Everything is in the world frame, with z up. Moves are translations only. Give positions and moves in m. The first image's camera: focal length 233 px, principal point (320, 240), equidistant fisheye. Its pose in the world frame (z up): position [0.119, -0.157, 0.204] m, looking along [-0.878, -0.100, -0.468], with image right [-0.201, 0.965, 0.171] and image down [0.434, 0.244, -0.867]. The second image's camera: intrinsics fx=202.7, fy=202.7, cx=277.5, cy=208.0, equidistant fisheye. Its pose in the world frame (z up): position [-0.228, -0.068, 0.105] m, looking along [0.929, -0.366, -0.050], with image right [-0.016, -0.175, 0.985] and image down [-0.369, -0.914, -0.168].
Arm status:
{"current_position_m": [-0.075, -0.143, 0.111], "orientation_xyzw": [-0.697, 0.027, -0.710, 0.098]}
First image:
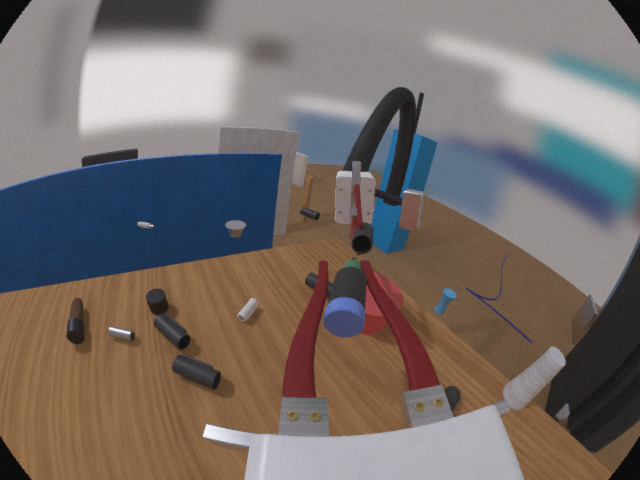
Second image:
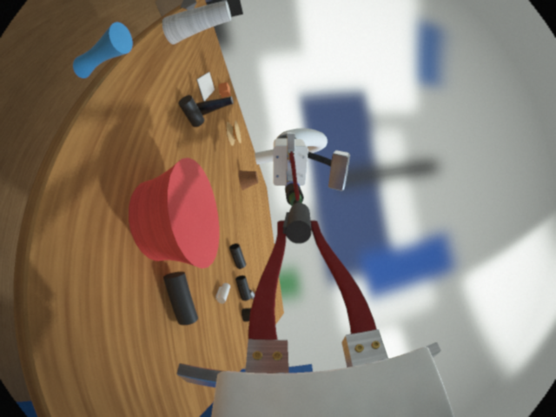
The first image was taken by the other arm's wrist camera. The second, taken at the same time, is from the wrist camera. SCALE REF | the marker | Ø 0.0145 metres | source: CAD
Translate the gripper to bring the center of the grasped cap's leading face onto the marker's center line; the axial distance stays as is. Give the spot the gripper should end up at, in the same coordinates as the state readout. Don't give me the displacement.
[-0.075, -0.148, 0.111]

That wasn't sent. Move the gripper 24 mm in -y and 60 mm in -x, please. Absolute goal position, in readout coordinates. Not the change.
[-0.135, -0.167, 0.111]
